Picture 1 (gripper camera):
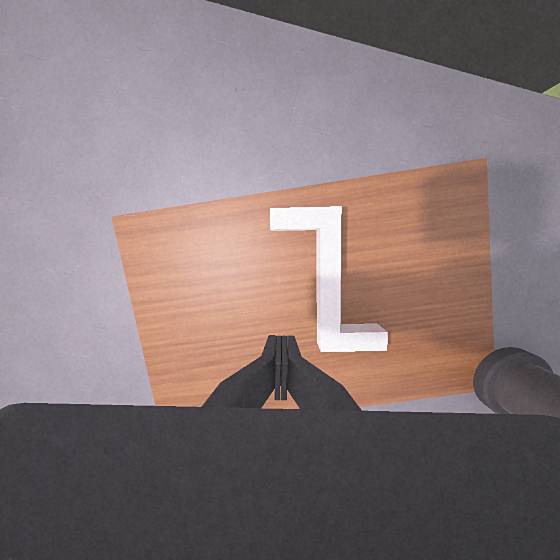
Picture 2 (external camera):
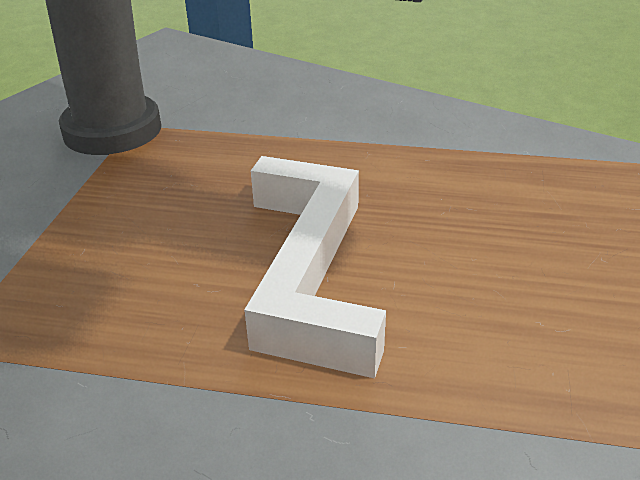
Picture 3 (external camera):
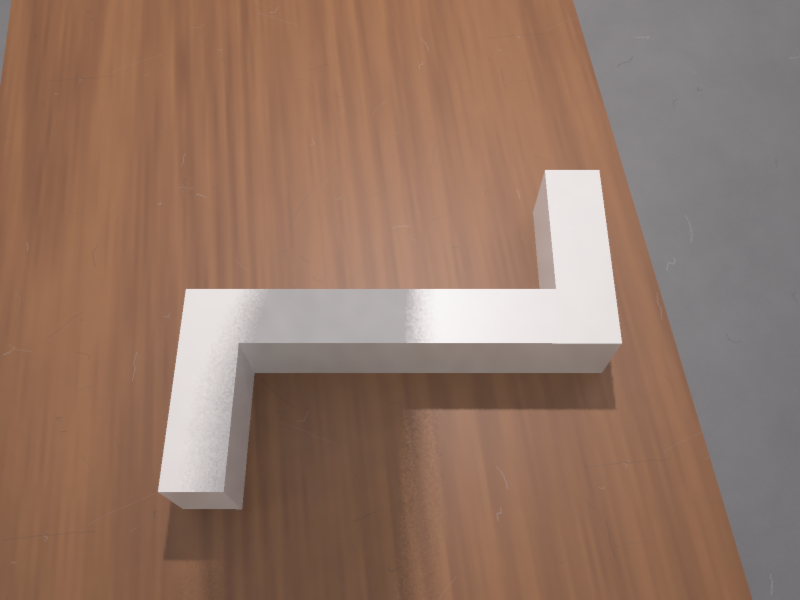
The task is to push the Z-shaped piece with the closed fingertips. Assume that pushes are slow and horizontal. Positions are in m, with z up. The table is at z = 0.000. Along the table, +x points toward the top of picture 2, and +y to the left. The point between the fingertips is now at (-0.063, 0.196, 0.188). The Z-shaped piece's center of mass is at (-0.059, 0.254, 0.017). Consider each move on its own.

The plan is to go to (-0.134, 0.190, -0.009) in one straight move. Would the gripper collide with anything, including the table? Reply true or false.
true

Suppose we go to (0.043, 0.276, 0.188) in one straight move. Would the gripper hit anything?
No

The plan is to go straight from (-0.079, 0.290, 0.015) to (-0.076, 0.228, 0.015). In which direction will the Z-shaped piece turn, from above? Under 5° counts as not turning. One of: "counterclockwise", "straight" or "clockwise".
counterclockwise

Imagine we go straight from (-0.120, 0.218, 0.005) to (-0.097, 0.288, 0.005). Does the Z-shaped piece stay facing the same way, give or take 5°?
No

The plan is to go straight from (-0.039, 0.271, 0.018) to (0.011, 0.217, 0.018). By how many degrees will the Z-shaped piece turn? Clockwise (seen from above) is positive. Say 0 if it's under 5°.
16

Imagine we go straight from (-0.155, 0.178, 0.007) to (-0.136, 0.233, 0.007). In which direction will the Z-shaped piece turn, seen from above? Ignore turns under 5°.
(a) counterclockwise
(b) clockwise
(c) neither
b

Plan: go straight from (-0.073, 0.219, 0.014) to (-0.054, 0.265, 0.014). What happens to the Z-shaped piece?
It slides along with almost no turn.

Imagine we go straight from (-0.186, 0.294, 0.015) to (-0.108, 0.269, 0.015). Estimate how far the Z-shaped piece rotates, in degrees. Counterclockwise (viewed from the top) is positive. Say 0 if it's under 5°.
0

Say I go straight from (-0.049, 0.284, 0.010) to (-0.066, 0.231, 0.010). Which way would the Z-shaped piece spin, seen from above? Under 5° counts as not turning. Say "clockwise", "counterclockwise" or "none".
none

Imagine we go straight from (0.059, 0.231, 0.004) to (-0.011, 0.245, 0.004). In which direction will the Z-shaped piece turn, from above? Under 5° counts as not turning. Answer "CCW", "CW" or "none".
none

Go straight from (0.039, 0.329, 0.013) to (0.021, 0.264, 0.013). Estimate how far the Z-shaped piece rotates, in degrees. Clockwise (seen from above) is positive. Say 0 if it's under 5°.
15

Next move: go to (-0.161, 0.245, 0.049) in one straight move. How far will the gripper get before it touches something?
All the way

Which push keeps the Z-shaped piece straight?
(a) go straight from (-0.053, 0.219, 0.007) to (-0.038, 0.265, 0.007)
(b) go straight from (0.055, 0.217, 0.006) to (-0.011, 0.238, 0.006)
(b)

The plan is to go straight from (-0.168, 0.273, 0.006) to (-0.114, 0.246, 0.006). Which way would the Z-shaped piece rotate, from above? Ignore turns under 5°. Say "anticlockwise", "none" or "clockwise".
anticlockwise

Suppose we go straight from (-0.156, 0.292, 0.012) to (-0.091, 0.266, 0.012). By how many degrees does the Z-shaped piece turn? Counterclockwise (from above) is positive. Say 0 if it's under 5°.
0
